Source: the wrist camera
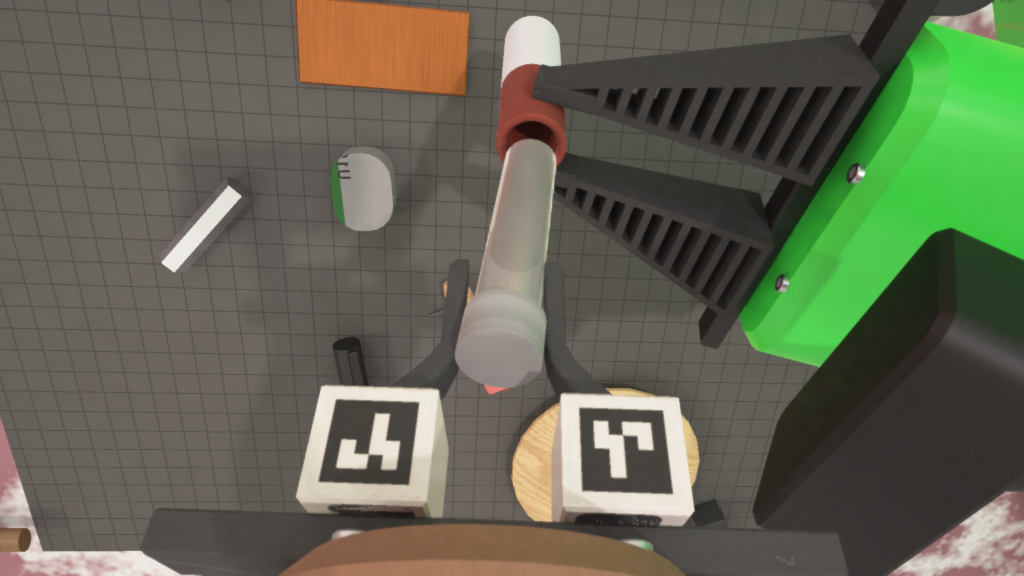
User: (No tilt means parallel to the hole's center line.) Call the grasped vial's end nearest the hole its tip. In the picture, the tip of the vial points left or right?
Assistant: right
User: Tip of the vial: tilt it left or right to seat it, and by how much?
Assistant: Left by 5°
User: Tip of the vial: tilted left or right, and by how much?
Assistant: Right by 5°
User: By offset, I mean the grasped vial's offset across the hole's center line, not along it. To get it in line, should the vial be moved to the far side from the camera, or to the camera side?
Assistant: To the far side from the camera, 2 mm.
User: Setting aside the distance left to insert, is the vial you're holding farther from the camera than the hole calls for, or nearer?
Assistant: Nearer
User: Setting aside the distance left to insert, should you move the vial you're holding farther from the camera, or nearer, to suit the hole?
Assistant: Farther
